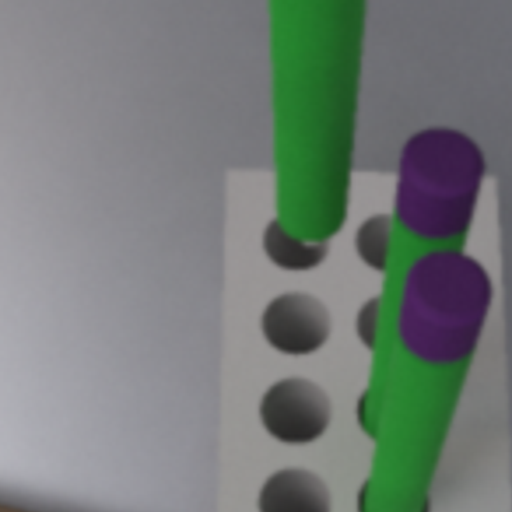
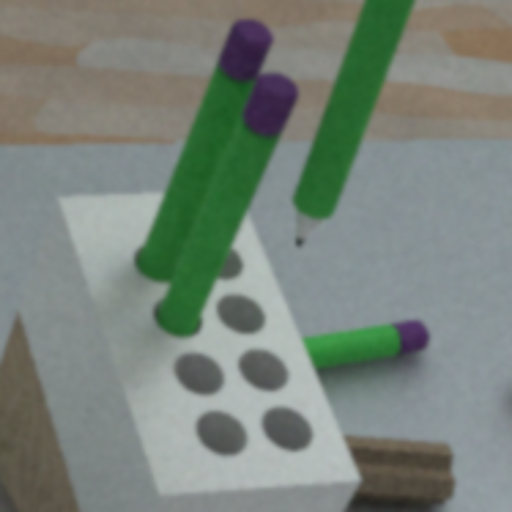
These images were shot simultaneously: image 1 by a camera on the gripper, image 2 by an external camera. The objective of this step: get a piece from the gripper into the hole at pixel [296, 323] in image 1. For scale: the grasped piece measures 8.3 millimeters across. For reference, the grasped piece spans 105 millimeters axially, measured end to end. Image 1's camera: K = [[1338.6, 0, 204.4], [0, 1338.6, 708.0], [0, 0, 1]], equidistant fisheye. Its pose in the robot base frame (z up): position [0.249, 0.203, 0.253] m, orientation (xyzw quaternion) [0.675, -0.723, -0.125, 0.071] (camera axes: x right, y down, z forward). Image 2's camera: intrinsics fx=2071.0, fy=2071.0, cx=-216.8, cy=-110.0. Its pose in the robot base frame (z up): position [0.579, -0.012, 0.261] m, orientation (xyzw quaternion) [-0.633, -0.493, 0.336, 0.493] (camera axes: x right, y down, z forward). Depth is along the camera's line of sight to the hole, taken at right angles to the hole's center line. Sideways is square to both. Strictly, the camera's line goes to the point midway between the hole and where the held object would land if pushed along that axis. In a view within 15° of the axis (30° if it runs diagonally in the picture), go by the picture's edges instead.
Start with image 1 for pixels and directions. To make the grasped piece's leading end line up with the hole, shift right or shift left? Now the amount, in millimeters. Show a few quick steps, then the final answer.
Leading end at (310, 245), hole at (296, 323)
Gap along the axis ≈ 33.8 mm
Pushed straight in, it lands at (307, 353)
Its miss has a component of 11.3 px right
Scale that way ≈ 6.77 px/mm
Offset = 11.3 / 6.77 = 1.7 mm
=> 1.7 mm left
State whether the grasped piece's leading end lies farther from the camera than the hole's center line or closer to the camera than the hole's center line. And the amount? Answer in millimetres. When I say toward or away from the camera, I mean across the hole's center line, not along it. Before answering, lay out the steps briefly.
Image 1: leading end at (310, 245), hole at (296, 323)
Image 2: leading end at (298, 245), hole at (263, 369)
Let g be the gap along the axis, d the offset away from image 1's camera, and s the offset to the right in image 1
s ≈ 1.7 mm
In image 1 it looks 9.8 mm out along the axis: 0.42 g + 0.91 d - 0.01 s = 9.8
In image 2 it looks 24.4 mm out along the axis: 0.66 g - 0.58 d - 0.47 s = 24.4
Solving: g = 33.9 mm, d = -4.9 mm
=> 4.9 mm closer
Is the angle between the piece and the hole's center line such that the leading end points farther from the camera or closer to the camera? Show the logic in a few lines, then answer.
If it were straight, the piece would be seen about 28° from end-on
It's seen about 22° from end-on
Its back end leans 28 - 22 = 6° closer to the camera, so its leading end points farther from the camera
=> farther
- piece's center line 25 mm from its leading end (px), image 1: (313, 158)
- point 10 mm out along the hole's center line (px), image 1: (296, 293)
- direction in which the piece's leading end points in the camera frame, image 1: [0.06, 0.04, 1.00]
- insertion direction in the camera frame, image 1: [0.06, 0.15, 0.99]
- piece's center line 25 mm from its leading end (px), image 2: (333, 150)
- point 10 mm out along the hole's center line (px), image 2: (278, 340)
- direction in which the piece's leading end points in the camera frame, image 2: [-0.13, 0.81, 0.57]
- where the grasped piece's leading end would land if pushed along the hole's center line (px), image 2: (248, 350)
